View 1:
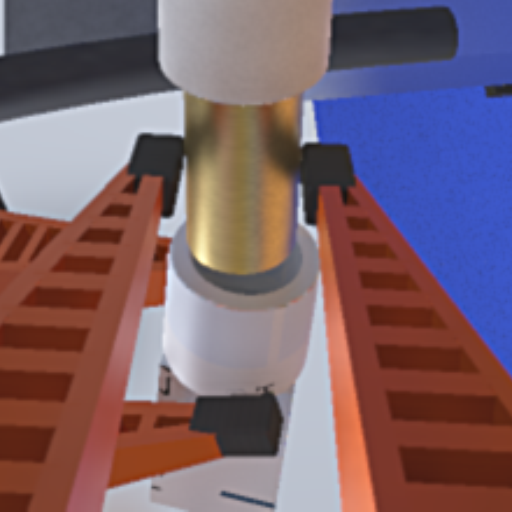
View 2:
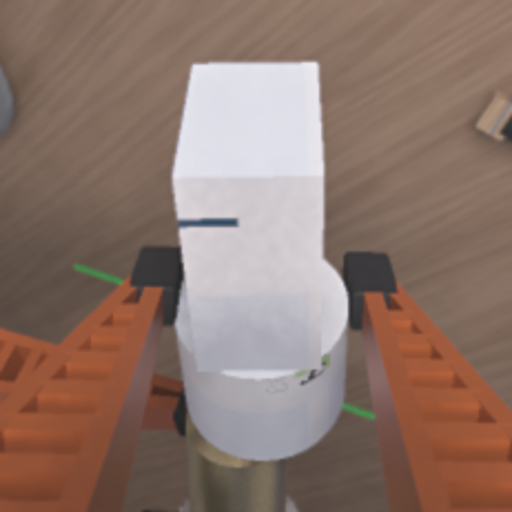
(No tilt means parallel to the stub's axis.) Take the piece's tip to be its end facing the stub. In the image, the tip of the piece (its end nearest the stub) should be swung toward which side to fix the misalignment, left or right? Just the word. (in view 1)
left
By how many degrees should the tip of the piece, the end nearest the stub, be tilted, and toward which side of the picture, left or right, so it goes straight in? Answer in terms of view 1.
4° to the left
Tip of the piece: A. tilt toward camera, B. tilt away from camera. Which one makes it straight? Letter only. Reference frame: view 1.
A
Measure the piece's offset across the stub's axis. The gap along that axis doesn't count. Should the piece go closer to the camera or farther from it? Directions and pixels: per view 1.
Closer
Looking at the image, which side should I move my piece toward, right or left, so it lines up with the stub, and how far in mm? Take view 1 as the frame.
Left, 1 mm
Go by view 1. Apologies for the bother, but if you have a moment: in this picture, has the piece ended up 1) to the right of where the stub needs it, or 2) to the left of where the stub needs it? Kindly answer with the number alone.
1
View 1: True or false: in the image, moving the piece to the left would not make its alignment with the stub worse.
True
